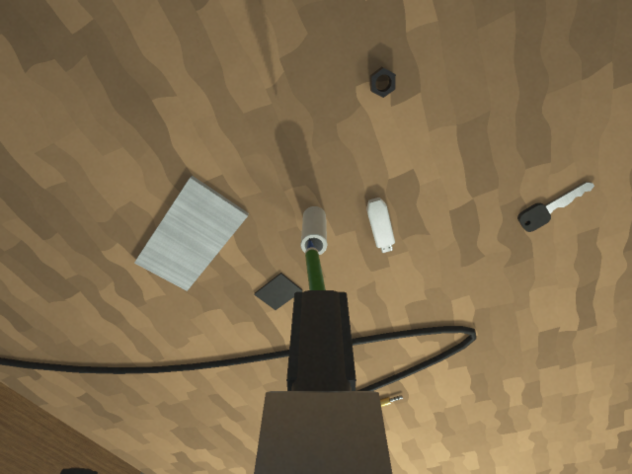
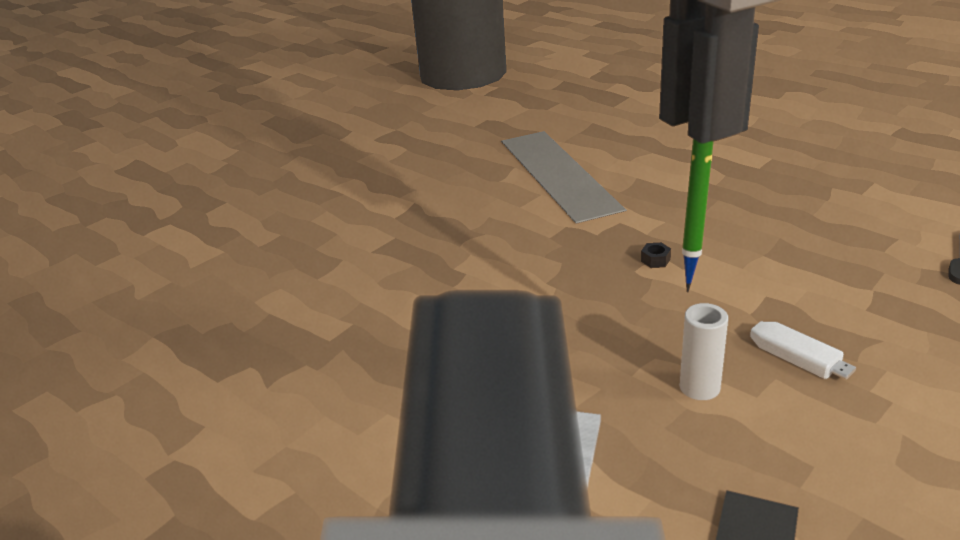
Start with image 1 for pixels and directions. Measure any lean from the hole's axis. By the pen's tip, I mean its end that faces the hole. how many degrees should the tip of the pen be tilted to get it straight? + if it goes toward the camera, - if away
+5°
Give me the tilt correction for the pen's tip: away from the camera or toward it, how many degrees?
Toward the camera, 5°
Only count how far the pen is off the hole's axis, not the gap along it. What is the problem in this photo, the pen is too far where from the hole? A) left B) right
A
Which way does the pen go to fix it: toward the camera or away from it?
Away from the camera, 9 mm.
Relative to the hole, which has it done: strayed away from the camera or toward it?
toward
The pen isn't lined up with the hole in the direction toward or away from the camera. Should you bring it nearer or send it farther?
Farther
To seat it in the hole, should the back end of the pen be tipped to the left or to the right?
left
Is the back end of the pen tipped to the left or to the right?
right
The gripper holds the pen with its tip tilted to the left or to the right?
The tip is tilted to the left.
